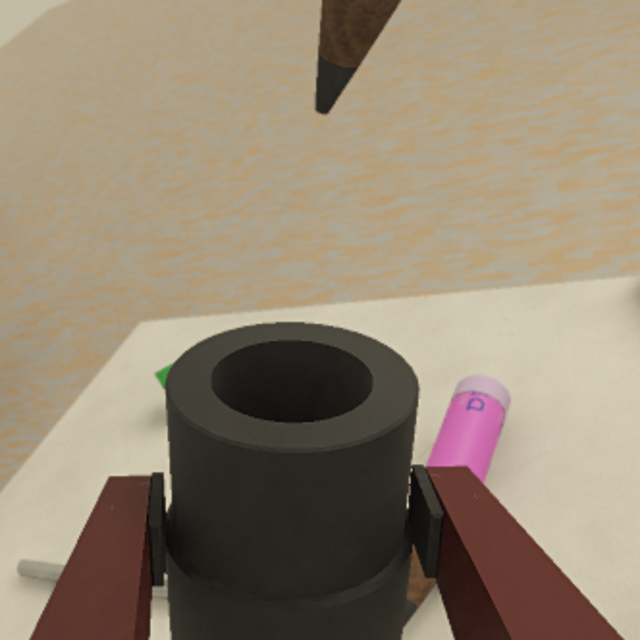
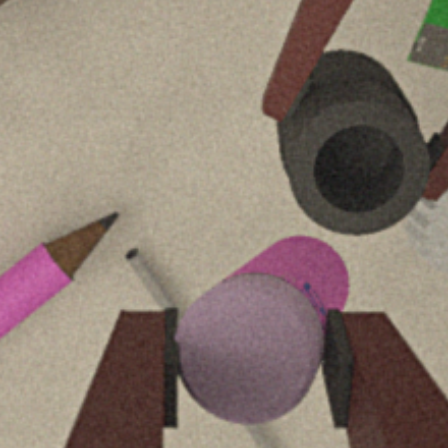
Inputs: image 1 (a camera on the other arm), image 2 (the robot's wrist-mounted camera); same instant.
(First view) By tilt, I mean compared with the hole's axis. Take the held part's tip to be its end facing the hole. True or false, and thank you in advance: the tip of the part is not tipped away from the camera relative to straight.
False

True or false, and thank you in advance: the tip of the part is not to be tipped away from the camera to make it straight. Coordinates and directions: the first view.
True

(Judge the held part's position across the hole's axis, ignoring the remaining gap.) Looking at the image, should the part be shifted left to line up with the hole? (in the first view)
Yes

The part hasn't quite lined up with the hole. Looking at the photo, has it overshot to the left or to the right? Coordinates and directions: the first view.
It has overshot to the right.

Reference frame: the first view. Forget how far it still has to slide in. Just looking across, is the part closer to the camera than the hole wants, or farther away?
farther away

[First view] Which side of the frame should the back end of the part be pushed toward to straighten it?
Left

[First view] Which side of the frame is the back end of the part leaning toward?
Right

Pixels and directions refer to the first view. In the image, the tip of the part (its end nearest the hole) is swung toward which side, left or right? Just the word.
left
